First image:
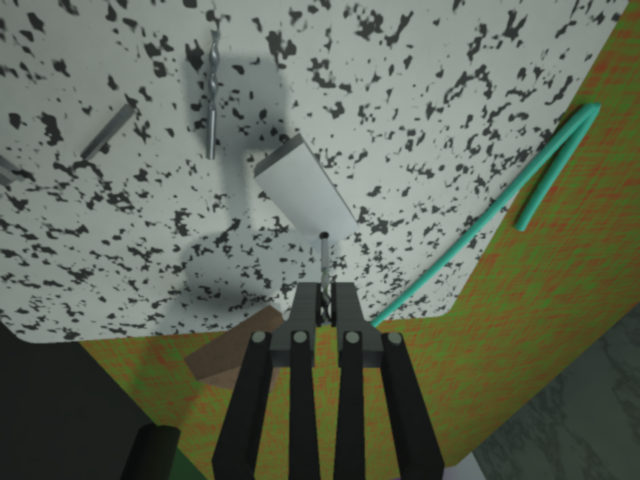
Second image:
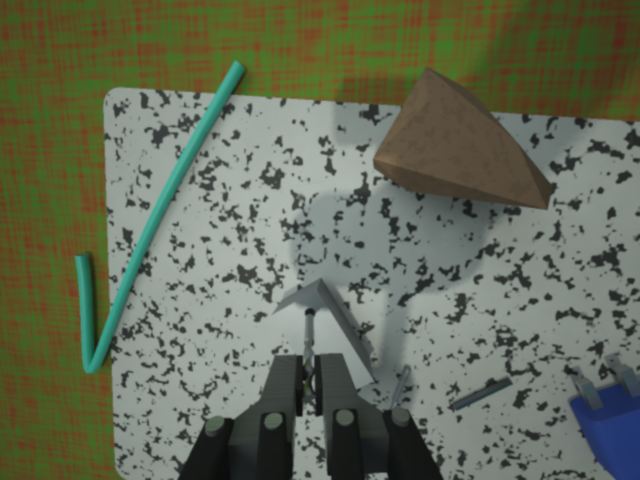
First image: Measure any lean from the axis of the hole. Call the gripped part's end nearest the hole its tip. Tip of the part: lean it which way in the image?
Left
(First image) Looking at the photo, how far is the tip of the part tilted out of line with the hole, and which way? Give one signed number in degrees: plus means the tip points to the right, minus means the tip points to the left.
9°
